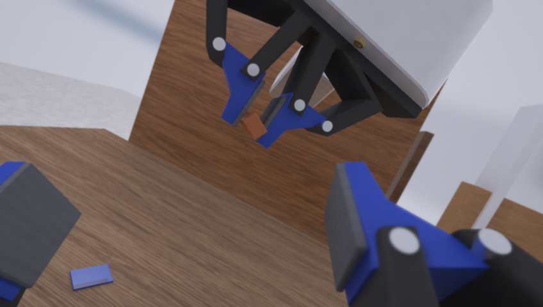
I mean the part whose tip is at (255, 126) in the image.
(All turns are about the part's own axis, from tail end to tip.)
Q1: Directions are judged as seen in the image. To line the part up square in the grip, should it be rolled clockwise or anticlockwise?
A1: Anticlockwise

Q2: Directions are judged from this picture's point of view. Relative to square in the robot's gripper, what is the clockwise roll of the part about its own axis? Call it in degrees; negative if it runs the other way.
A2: 23
